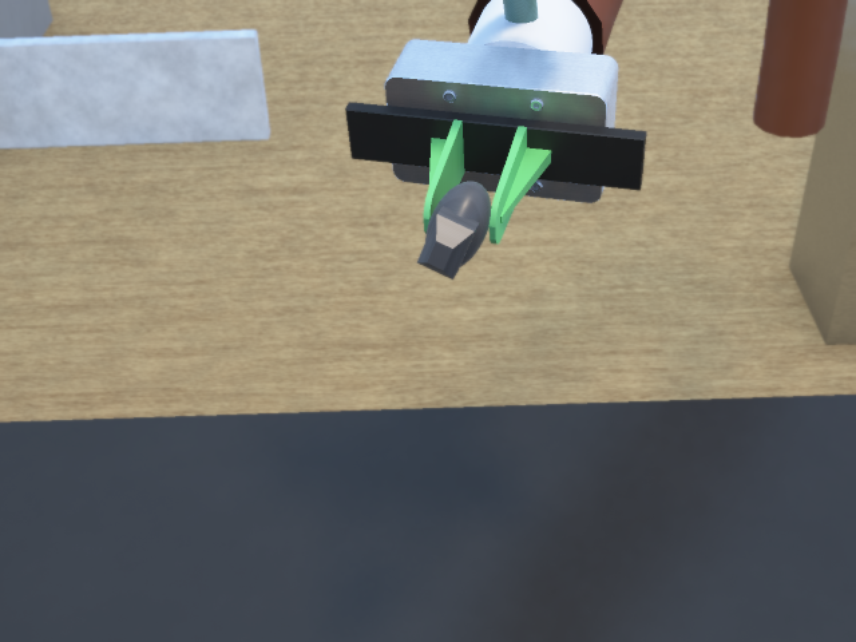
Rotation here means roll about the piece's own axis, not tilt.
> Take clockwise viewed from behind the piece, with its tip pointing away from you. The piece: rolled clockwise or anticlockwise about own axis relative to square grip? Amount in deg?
anticlockwise, 20 deg
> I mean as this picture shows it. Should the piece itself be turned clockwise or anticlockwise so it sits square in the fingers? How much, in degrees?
anticlockwise, 20 deg
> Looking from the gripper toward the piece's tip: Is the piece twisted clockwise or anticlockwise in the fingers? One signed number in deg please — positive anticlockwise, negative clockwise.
20
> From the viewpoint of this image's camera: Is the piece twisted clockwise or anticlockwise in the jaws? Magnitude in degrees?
clockwise, 20 deg
